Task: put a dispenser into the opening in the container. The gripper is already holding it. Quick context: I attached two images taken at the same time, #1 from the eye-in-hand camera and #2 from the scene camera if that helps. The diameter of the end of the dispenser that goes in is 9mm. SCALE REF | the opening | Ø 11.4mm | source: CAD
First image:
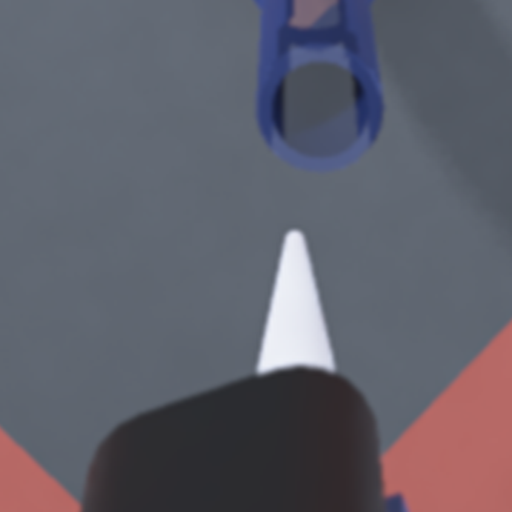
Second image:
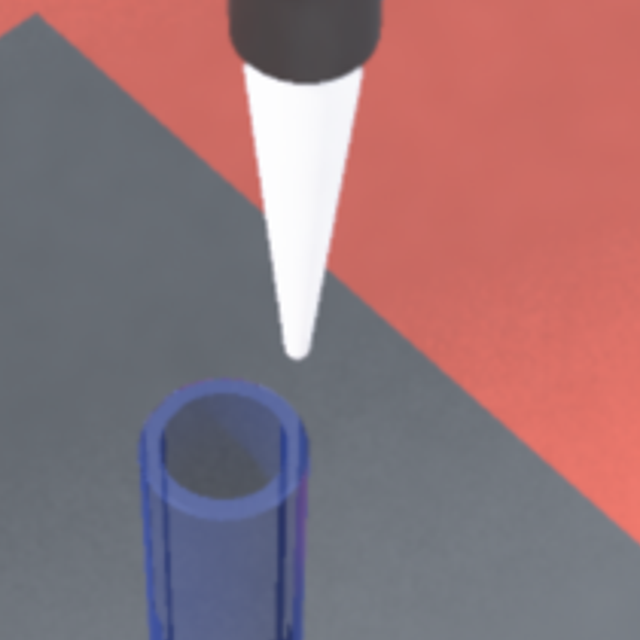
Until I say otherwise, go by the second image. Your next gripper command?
Move the dispenser 0.0062 m left and 0.0034 m away from the camera. Then push it straight in.
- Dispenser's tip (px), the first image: (294, 240)
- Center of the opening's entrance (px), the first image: (320, 109)
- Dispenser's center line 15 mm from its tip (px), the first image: (295, 311)
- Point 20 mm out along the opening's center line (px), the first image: (323, 182)
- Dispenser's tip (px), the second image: (297, 348)
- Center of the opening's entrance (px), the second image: (224, 445)
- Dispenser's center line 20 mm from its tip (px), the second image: (300, 193)
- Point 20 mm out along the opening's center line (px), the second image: (222, 310)
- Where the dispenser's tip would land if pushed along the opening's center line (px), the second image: (293, 478)
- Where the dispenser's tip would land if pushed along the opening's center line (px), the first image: (294, 163)
